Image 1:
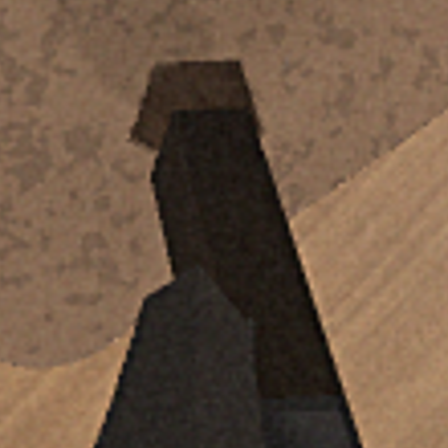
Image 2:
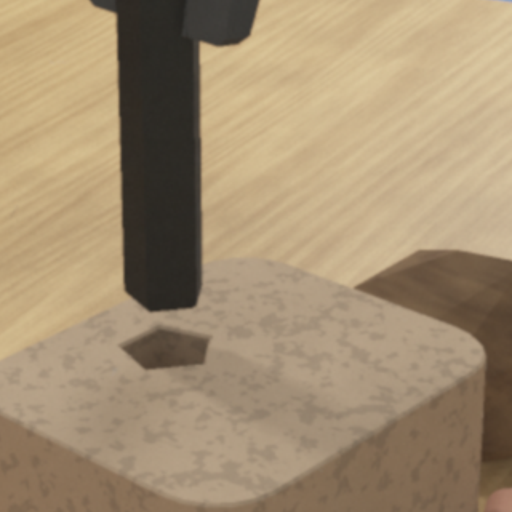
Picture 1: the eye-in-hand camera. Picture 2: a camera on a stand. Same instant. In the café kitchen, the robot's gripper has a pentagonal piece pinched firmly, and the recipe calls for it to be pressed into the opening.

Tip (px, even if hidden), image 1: [209, 151]
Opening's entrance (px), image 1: [197, 115]
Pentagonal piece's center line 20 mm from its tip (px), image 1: [243, 271]
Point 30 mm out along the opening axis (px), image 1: [248, 292]
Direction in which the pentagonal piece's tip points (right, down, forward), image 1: [-0.16, -0.40, 0.90]
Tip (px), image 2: [165, 297]
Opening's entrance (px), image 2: [167, 347]
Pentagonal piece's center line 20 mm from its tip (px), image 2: [162, 148]
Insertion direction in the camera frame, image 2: [0.03, 0.92, 0.40]
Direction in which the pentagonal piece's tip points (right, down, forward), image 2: [0.03, 0.92, 0.40]
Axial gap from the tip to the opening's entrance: 7.0 mm
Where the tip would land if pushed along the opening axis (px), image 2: [166, 347]
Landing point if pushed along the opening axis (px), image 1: [199, 115]
